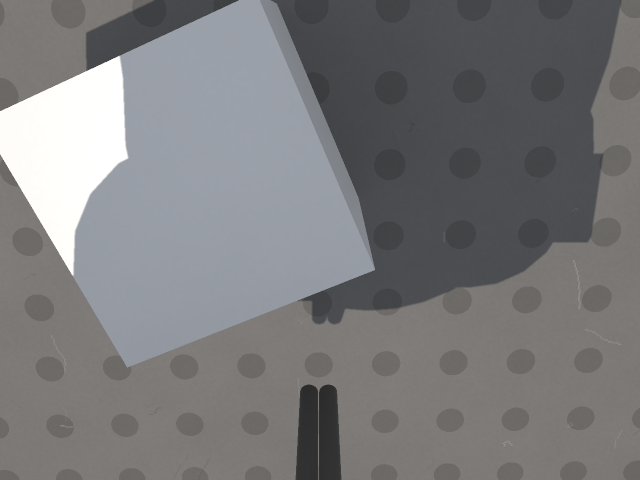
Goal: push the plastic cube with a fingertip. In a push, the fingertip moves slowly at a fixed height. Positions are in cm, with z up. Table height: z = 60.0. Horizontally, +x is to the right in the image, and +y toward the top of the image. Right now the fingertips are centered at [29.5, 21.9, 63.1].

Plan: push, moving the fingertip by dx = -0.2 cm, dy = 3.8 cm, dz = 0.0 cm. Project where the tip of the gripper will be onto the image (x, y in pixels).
[306, 213]

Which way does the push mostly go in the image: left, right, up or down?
up

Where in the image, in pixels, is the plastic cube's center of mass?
[209, 167]

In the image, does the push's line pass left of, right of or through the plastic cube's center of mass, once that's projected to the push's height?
Right of it

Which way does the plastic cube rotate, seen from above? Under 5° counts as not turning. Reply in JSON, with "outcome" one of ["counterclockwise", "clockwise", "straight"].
{"outcome": "counterclockwise"}

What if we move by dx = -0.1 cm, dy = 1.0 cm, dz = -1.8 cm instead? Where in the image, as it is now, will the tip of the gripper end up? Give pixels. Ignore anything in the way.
[313, 316]

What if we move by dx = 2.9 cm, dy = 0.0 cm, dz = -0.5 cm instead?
[463, 391]

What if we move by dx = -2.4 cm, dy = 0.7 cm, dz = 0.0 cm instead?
[188, 375]
